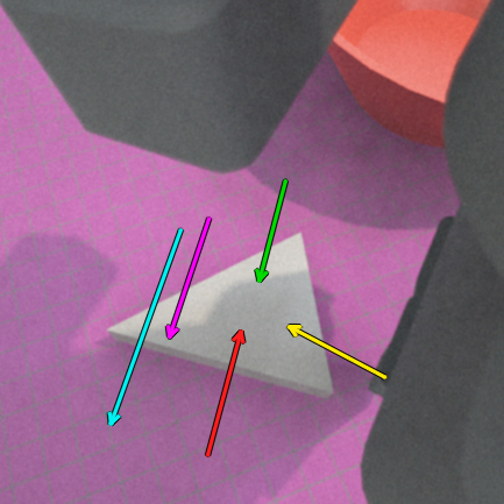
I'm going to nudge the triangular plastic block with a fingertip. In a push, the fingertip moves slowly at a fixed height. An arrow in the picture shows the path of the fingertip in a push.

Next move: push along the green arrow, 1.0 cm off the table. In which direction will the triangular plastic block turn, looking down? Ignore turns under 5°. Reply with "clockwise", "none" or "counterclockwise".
clockwise
